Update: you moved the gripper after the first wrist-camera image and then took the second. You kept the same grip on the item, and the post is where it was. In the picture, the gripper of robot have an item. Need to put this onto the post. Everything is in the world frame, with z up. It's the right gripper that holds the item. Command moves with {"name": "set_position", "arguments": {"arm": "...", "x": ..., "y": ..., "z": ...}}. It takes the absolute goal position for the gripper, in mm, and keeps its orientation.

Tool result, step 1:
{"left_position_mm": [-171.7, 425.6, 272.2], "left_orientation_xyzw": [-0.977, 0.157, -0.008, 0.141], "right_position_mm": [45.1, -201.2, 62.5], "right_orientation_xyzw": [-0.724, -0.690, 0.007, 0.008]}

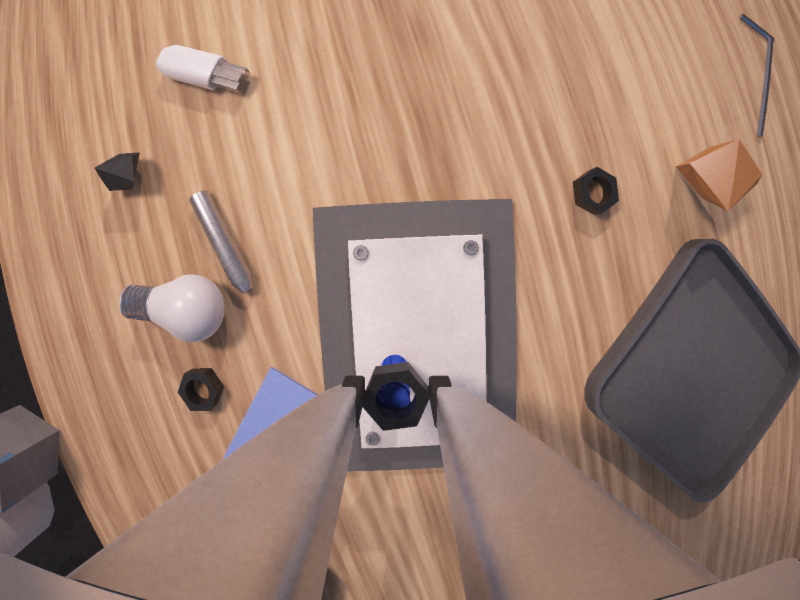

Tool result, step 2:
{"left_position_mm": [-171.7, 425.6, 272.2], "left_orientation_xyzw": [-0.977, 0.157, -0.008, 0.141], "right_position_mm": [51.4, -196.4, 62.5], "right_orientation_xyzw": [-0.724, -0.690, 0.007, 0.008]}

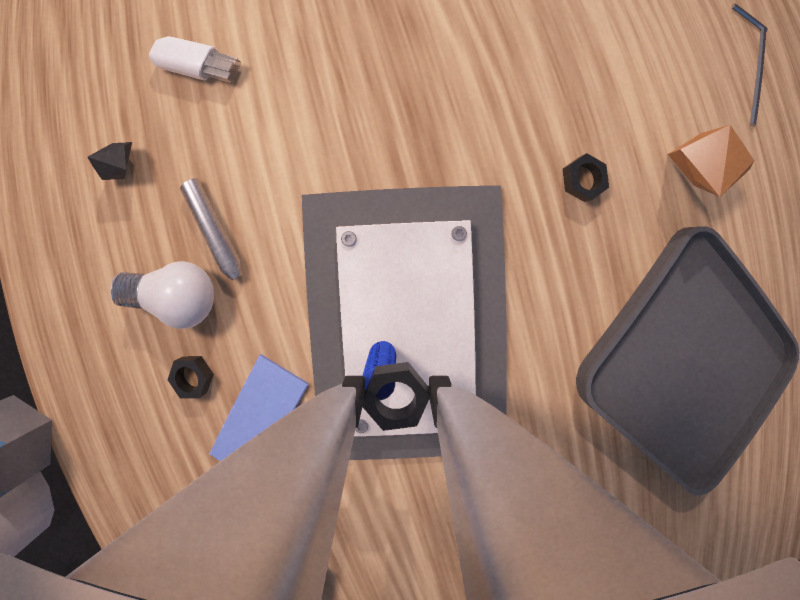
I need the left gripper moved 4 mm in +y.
{"name": "set_position", "arguments": {"arm": "left", "x": -171.7, "y": 429.6, "z": 272.2}}
